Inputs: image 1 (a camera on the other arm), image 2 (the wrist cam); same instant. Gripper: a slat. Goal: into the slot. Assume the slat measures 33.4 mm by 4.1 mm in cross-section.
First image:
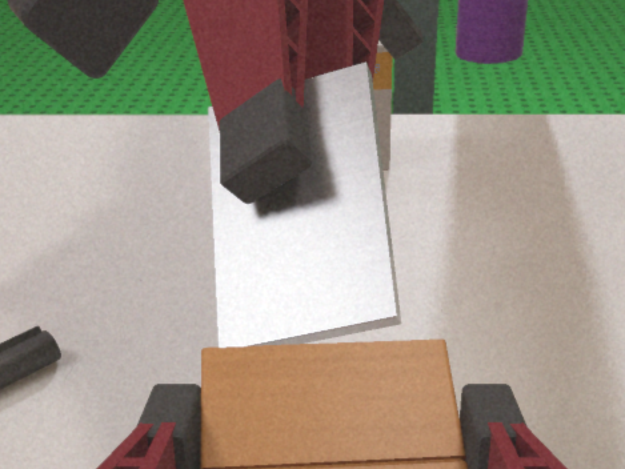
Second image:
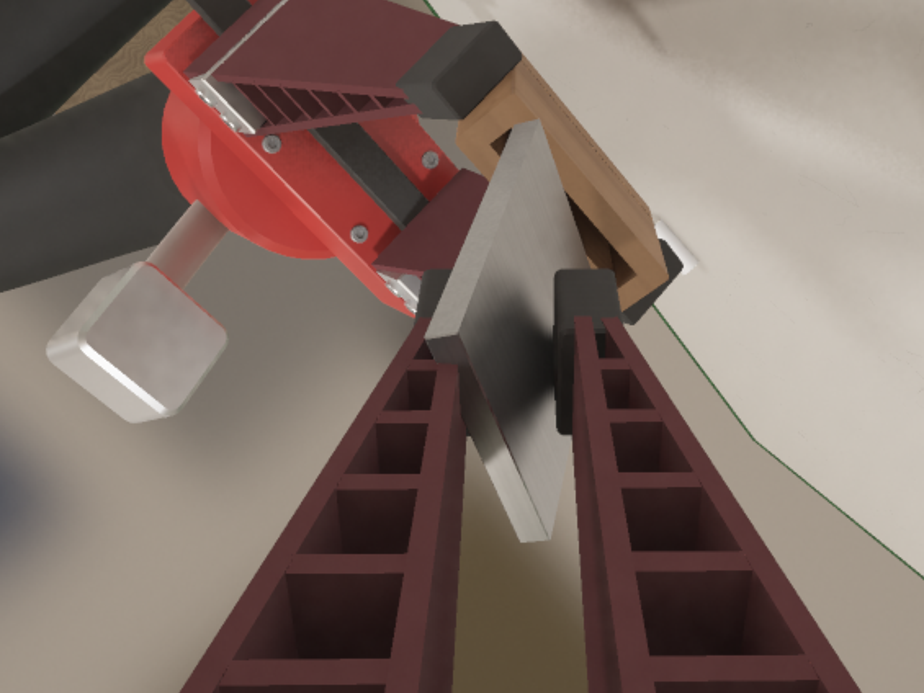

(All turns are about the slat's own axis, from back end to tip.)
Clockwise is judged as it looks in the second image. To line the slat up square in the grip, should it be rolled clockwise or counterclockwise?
clockwise
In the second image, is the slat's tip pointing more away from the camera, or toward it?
away
